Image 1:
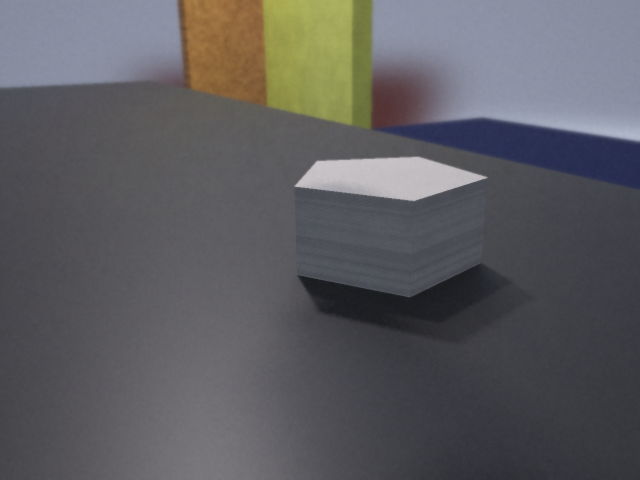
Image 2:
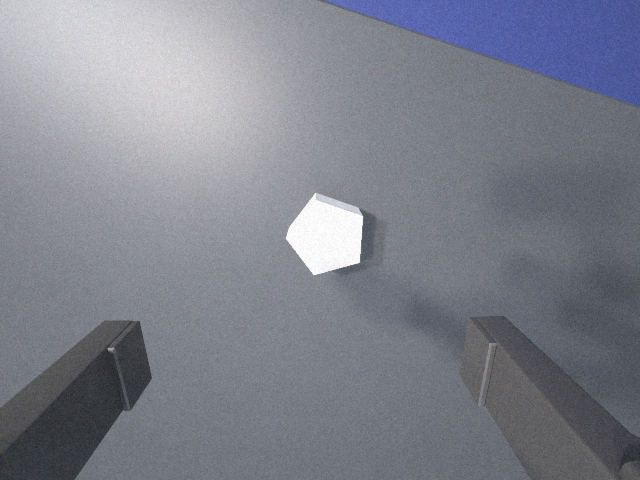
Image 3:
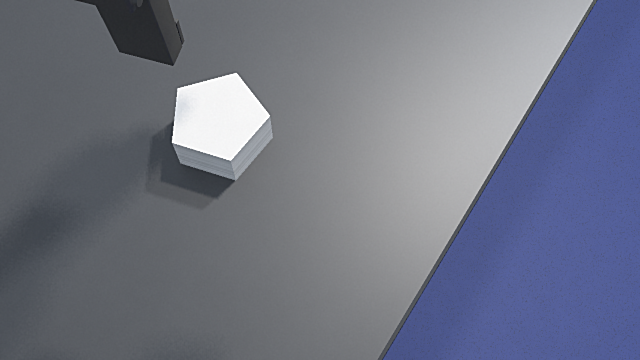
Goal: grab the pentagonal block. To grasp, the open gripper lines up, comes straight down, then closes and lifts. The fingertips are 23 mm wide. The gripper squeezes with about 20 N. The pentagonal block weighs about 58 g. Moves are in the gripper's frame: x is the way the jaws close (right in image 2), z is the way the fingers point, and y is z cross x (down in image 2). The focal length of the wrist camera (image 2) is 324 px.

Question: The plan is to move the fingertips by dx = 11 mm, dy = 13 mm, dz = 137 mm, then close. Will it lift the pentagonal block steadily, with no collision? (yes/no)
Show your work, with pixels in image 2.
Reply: Open fingertips: (256, 245) and (397, 243)
Their height above the table: 30 mm
Way in: clear.
Between the pads: nothing. They close 2 mm short of it.
Answer: no

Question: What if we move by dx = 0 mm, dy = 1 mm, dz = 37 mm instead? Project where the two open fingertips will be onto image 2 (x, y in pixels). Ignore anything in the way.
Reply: (189, 298) and (427, 295)

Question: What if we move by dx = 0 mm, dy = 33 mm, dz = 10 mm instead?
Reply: (174, 404) and (441, 401)

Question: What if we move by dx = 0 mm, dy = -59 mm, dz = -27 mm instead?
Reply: (21, 183) and (563, 178)

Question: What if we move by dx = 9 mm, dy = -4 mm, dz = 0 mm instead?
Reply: (170, 339) and (490, 335)
